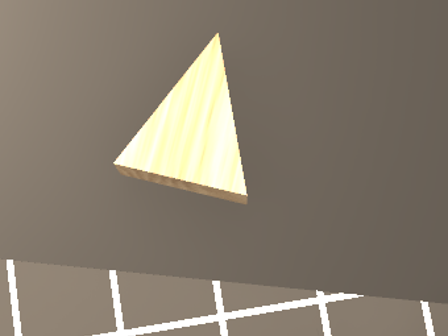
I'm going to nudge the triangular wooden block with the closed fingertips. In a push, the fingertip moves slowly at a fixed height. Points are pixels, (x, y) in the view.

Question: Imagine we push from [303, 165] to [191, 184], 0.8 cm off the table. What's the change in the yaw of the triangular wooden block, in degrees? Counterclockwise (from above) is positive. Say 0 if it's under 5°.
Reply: -45

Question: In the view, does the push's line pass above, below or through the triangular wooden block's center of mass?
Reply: Below it
